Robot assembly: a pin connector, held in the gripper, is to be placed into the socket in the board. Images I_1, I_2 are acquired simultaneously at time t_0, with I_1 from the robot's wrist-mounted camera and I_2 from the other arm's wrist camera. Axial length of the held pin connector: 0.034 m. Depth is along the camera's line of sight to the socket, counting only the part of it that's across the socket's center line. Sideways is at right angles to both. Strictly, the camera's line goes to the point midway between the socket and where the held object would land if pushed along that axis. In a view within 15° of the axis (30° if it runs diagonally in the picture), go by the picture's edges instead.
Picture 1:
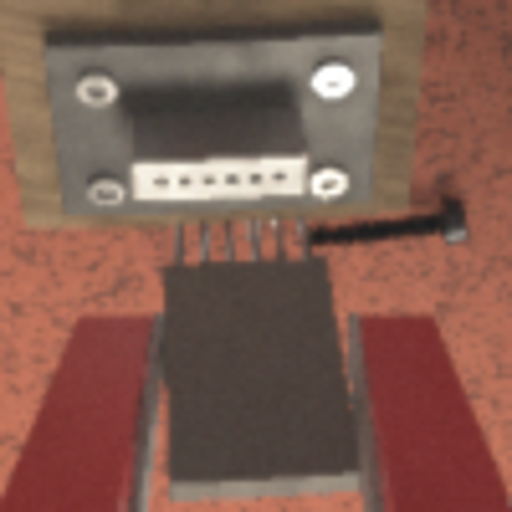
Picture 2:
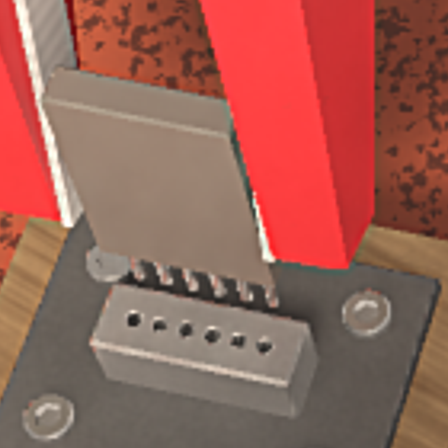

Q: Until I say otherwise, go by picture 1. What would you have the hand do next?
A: Move the pin connector 2 mm left and 1 mm farther from the camera. Then slide it straight in.
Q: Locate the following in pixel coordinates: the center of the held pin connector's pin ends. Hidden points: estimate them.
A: (240, 222)
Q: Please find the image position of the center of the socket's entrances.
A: (220, 180)
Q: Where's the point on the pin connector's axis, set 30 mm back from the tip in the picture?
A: (262, 454)
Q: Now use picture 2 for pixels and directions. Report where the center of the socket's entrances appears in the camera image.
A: (198, 332)
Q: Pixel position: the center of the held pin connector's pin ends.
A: (207, 288)
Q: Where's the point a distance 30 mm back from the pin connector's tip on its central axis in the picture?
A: (149, 123)
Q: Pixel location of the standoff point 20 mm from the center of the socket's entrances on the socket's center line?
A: (161, 237)
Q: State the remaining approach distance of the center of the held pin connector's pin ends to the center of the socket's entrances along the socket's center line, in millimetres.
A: 8 mm
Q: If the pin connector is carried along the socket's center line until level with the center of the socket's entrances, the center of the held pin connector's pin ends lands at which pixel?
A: (220, 324)
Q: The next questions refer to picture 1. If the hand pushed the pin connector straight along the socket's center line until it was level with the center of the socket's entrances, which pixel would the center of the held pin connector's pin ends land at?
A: (235, 171)
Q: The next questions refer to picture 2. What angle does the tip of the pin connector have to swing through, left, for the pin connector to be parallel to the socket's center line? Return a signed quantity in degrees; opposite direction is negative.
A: -1
